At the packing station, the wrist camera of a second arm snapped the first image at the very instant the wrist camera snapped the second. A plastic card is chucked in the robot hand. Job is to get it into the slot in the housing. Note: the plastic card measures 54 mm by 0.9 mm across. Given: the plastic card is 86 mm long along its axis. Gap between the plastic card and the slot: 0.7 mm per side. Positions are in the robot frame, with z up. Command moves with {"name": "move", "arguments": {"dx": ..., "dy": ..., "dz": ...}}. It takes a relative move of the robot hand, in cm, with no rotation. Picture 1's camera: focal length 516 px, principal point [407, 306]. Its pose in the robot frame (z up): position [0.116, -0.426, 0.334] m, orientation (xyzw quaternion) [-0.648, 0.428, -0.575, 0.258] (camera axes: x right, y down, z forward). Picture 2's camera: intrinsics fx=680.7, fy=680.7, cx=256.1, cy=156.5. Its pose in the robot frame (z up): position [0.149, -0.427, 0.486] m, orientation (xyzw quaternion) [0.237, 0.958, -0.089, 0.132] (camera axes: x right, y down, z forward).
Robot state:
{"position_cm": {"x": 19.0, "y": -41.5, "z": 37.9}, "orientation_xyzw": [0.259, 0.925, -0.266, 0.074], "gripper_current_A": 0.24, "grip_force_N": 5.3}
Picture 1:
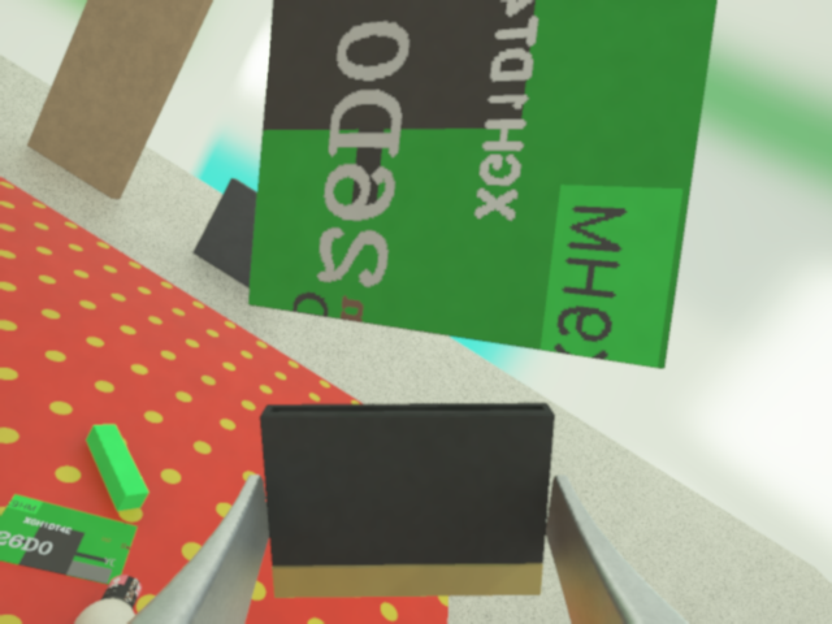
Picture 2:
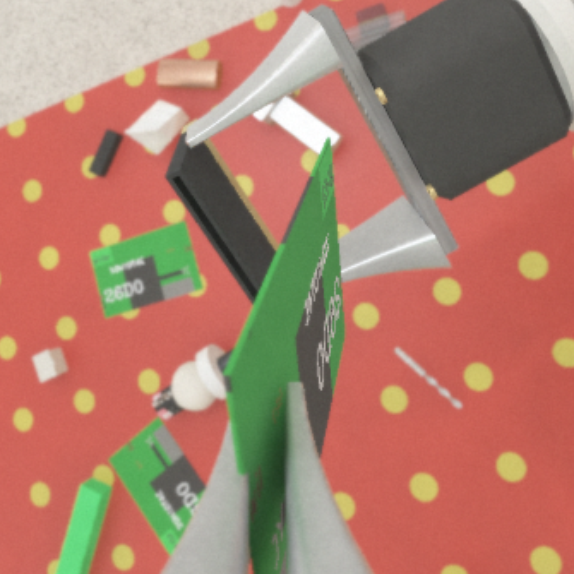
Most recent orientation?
[0.259, 0.925, -0.266, 0.074]
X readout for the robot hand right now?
19.0 cm
